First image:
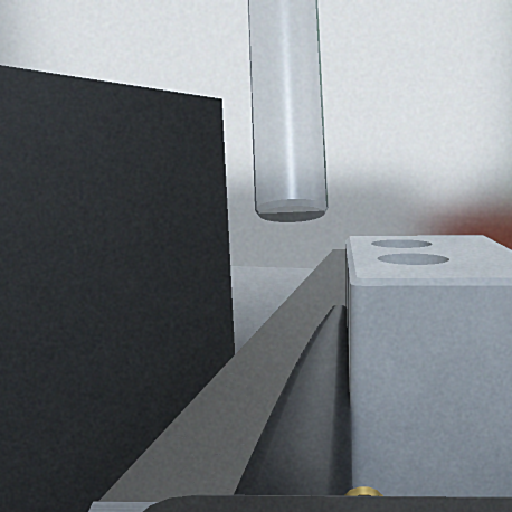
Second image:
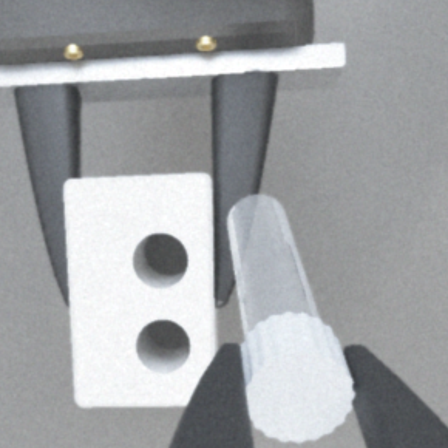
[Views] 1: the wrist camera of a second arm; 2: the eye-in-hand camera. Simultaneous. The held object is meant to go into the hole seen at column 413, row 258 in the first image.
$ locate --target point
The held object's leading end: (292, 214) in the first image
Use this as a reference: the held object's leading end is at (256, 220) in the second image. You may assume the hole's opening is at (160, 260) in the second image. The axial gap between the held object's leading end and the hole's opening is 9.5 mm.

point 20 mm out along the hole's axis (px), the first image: (415, 153)
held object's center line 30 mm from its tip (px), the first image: (285, 55)
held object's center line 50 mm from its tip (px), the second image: (281, 326)
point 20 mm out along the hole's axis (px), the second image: (153, 268)
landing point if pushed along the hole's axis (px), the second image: (254, 219)
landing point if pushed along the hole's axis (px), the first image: (293, 267)
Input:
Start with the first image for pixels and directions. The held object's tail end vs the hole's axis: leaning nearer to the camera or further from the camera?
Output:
further
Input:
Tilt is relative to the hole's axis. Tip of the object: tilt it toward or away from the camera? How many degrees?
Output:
Away, 19°
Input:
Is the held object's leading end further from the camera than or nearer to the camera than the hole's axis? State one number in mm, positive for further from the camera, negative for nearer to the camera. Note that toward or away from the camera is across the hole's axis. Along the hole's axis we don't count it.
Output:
-9.9
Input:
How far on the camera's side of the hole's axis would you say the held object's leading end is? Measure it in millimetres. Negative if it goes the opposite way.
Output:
9.9
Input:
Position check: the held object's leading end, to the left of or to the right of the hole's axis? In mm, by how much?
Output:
left, 22.4 mm
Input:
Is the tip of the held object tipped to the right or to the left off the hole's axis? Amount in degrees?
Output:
right, 3°
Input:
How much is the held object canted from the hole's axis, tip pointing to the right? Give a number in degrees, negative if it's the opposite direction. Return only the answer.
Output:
3
